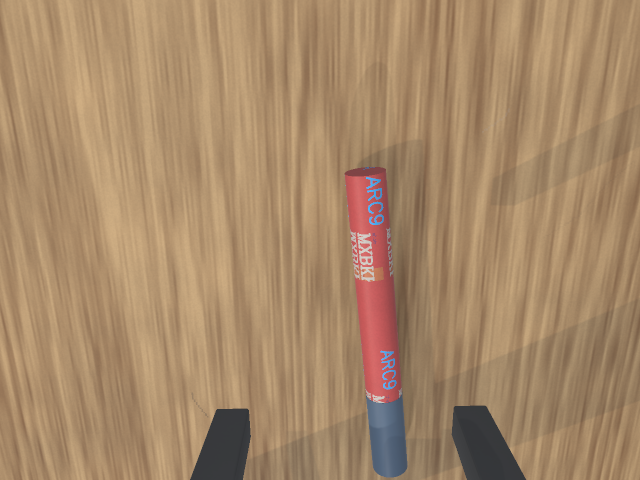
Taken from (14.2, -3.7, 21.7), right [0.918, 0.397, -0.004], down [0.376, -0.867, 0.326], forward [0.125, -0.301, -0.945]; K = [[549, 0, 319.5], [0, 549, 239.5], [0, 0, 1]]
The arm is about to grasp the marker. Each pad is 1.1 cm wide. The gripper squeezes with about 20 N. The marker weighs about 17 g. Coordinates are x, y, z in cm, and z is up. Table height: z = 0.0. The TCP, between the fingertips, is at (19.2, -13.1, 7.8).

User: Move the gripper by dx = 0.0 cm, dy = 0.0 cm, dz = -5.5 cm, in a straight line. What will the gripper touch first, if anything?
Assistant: Nothing
